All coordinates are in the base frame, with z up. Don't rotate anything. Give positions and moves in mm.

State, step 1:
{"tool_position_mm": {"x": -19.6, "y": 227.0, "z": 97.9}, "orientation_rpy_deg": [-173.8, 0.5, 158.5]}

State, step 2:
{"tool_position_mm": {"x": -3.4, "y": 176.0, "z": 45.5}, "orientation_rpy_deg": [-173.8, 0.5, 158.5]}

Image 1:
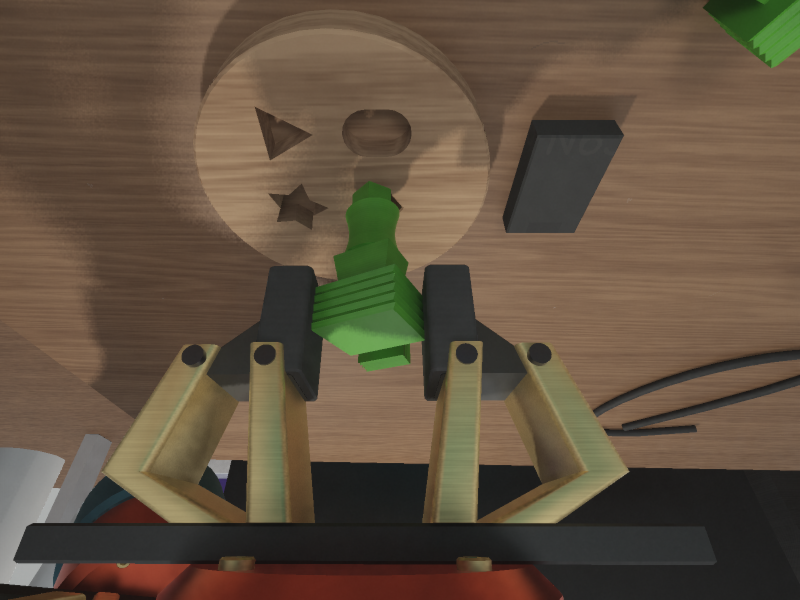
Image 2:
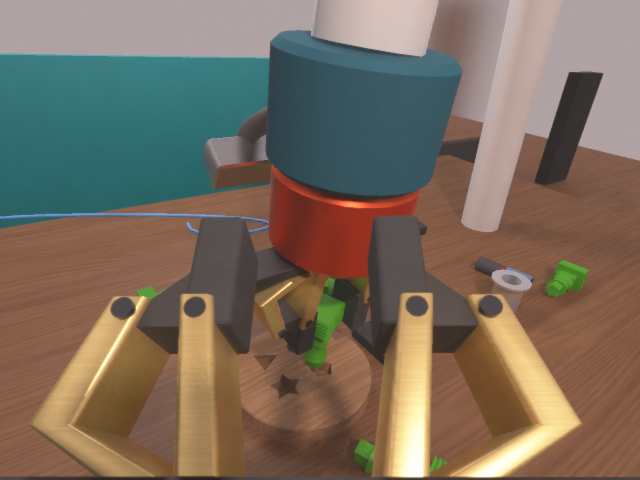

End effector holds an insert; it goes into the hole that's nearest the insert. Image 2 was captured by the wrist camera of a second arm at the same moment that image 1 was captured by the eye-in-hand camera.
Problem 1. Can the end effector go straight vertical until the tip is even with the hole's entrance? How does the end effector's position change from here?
{"x": 0.0, "y": 0.0, "z": -1.0}
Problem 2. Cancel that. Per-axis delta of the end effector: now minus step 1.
{"x": 16.2, "y": -51.0, "z": -52.4}
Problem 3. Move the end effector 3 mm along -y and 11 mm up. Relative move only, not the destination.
{"x": 0.0, "y": -3.0, "z": 11.0}
